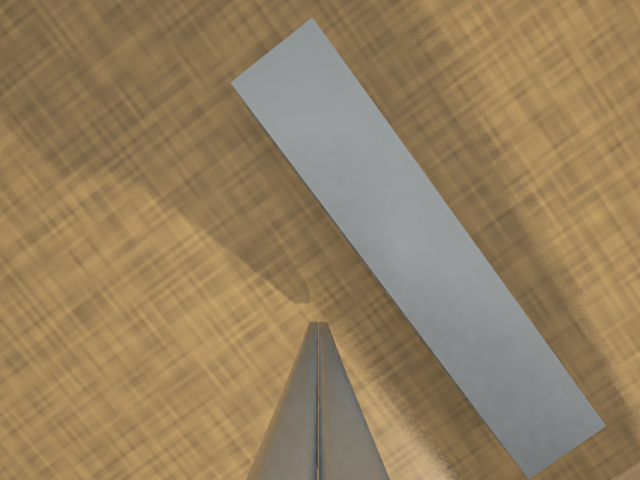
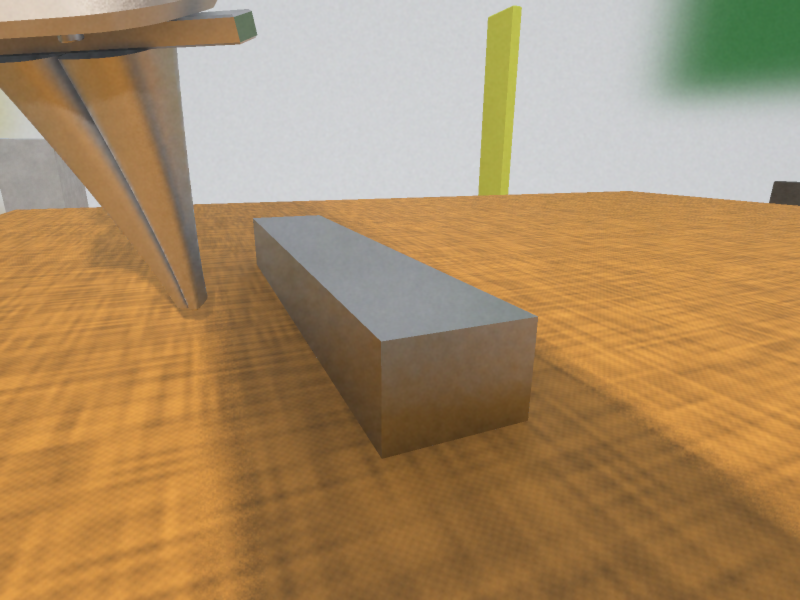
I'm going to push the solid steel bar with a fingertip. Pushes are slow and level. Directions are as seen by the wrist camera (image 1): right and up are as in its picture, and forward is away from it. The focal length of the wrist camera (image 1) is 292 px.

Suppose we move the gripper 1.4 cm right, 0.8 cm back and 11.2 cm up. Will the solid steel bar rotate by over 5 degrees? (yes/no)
yes

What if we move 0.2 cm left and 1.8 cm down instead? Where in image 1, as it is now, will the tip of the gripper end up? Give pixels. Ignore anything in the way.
[313, 366]

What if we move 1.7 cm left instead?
[282, 326]

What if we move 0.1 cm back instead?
[318, 327]

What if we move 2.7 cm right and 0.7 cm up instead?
[375, 311]
